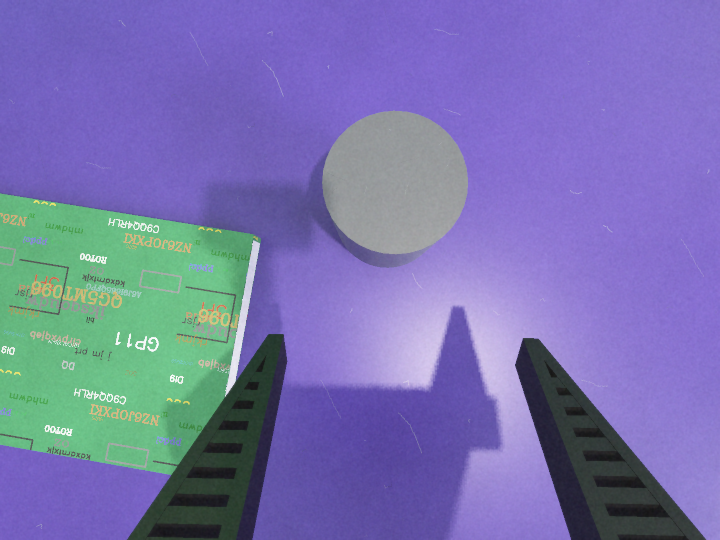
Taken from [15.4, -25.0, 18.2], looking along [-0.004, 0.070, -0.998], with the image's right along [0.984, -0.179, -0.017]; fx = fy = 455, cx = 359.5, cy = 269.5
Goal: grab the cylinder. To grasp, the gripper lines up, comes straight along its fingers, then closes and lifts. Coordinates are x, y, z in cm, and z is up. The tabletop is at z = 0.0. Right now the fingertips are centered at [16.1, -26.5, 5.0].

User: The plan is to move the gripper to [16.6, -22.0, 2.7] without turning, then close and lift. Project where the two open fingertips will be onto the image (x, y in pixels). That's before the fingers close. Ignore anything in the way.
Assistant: [290, 208] and [485, 210]

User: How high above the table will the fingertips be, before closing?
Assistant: 2.7 cm

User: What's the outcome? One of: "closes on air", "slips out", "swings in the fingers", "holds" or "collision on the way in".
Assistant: holds

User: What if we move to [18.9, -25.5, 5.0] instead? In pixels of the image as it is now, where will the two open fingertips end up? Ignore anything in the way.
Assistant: [374, 295] and [607, 298]

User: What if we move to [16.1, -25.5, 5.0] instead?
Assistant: [279, 312] and [511, 316]

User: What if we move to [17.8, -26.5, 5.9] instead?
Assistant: [342, 340] and [595, 344]

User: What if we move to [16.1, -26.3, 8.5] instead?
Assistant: [253, 354] and [572, 360]

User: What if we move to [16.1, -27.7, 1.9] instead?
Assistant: [306, 372] and [496, 376]
